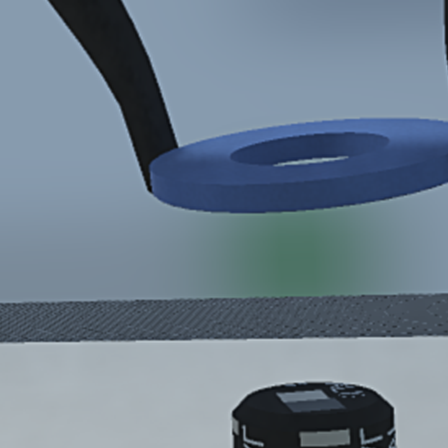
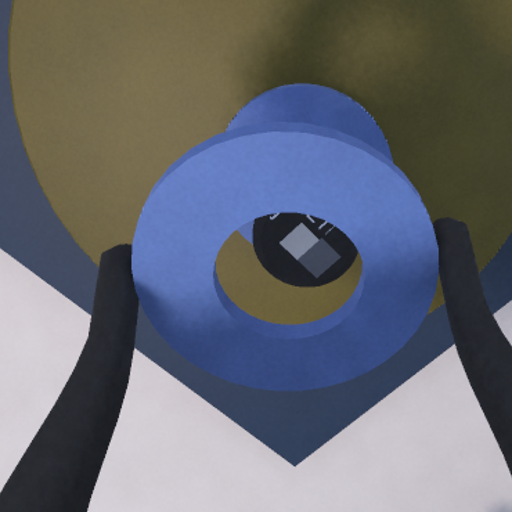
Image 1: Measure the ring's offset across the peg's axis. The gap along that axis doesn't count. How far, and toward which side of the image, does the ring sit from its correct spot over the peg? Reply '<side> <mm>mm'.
right 1.9mm
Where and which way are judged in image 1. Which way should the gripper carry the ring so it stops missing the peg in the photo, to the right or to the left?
It should carry it to the left.
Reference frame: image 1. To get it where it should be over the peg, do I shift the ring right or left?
left
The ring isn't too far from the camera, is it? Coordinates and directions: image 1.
Yes, it is.
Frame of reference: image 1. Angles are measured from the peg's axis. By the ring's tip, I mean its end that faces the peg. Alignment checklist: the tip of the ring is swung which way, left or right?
right
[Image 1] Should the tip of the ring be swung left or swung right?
It should be swung left.
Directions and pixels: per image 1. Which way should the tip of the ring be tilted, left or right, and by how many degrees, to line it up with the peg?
Left, 3.0 degrees
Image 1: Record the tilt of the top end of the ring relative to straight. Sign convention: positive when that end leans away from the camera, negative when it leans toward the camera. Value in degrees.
-7.4°
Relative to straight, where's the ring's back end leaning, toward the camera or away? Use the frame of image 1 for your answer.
It's leaning toward the camera.
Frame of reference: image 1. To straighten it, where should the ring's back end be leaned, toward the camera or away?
It should be leaned away from the camera.
